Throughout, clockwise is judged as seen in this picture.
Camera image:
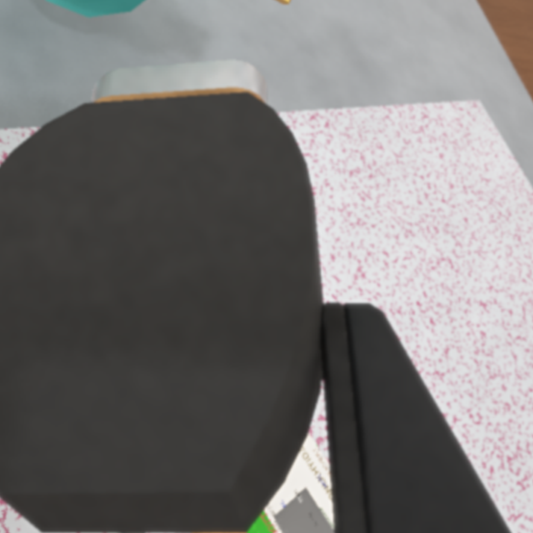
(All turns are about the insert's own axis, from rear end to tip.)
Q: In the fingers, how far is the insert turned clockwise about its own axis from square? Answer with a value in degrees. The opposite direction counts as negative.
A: -7
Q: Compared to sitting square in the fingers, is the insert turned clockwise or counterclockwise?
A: Counterclockwise
